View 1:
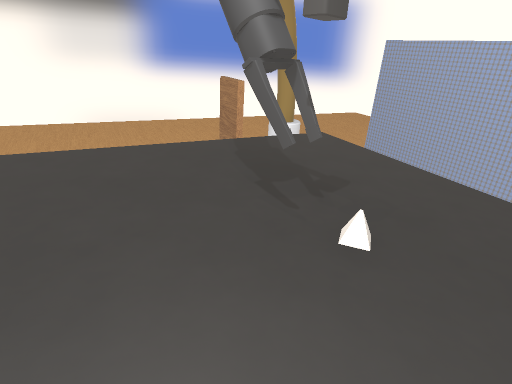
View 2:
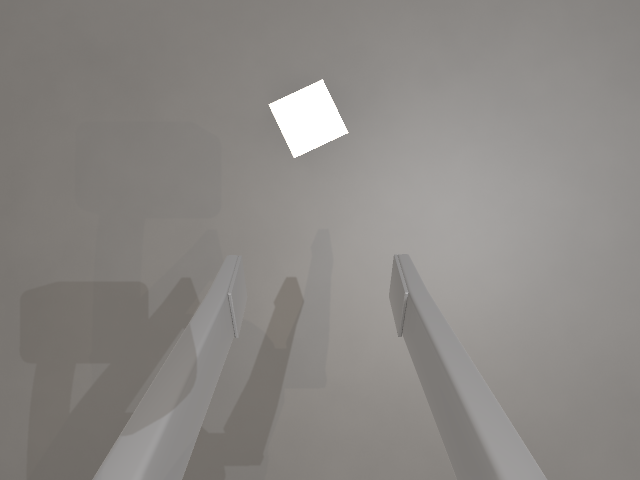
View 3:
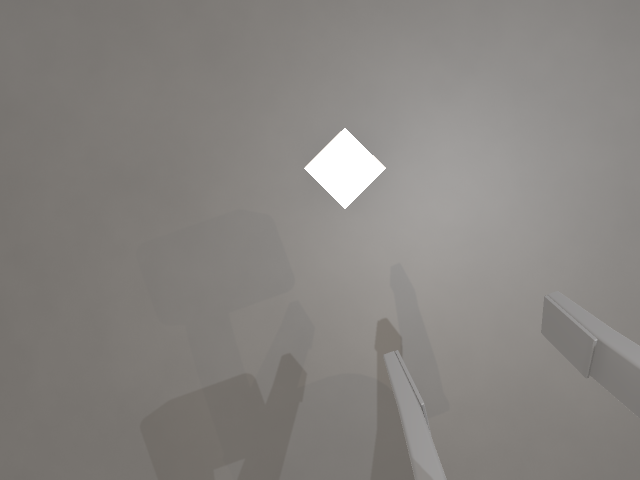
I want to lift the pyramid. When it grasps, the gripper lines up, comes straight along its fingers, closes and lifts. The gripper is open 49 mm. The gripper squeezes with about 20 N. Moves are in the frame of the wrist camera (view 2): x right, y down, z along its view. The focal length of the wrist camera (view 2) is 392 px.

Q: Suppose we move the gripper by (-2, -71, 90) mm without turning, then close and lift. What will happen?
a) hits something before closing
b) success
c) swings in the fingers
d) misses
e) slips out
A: e

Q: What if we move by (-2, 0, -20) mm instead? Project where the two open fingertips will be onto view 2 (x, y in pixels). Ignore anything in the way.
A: (224, 283) and (396, 282)

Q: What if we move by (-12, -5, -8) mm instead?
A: (200, 262) and (356, 261)

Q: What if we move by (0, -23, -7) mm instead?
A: (240, 207) and (395, 206)

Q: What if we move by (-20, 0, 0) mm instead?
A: (184, 276) and (330, 276)
